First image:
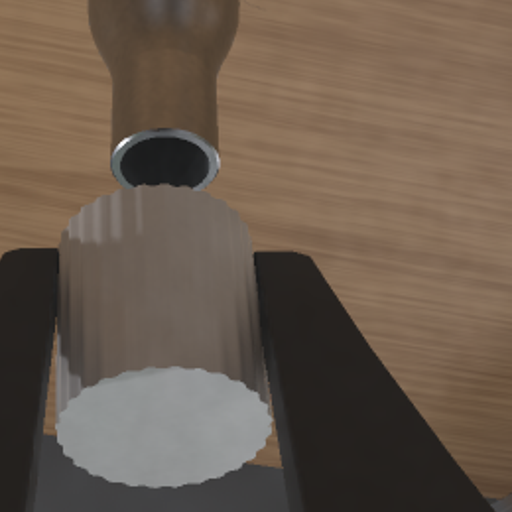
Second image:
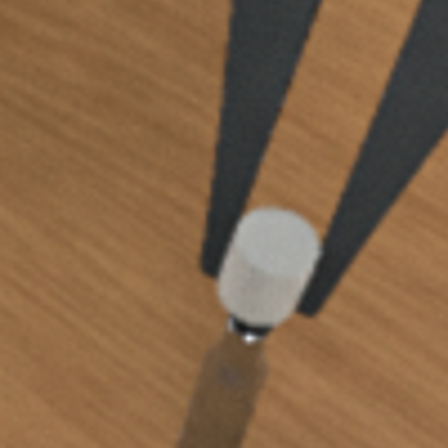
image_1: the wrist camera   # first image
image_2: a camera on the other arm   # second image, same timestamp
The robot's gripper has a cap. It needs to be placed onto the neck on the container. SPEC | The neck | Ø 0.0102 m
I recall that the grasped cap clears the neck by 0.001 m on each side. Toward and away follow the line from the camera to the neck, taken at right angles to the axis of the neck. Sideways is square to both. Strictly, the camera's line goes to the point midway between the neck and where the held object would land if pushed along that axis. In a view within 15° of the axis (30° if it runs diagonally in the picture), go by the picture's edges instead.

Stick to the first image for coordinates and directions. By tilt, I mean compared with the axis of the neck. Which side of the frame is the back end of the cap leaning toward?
Right

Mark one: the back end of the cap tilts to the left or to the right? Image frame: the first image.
right

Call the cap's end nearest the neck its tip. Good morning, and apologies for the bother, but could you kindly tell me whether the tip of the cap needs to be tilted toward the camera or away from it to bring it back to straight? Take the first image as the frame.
Toward

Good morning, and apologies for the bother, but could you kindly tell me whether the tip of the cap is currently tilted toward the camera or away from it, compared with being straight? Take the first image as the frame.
Away

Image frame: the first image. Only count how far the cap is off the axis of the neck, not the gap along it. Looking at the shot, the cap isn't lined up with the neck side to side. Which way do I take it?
Right

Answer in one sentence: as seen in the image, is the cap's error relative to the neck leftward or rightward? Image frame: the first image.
Its error is leftward.

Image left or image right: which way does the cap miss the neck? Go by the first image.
Image left
